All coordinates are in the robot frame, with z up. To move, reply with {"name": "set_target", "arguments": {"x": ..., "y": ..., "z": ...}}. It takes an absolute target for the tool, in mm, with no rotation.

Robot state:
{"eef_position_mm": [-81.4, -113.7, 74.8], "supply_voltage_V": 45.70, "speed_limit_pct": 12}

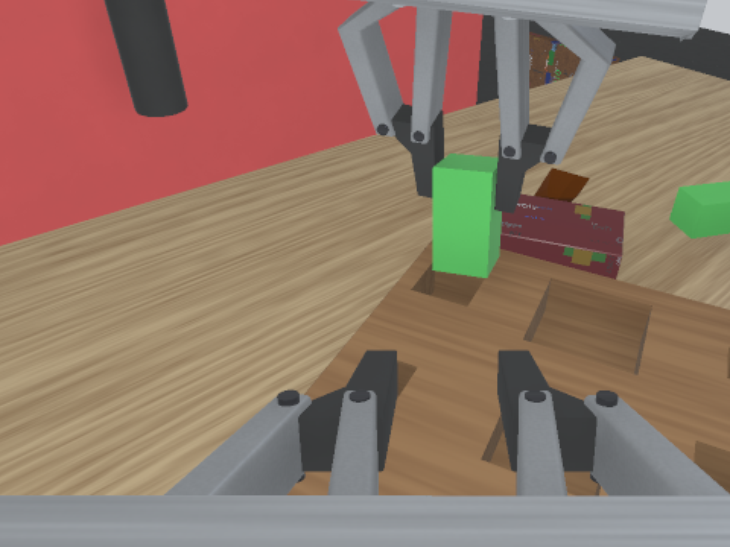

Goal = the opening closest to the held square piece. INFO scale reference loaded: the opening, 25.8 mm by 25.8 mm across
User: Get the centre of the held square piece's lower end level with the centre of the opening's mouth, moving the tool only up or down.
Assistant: {"name": "set_target", "arguments": {"x": -81.4, "y": -113.7, "z": 71.5}}

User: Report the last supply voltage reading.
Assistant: 45.70 V

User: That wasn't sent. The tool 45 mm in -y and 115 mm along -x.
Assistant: {"name": "set_target", "arguments": {"x": -196.4, "y": -158.7, "z": 74.8}}
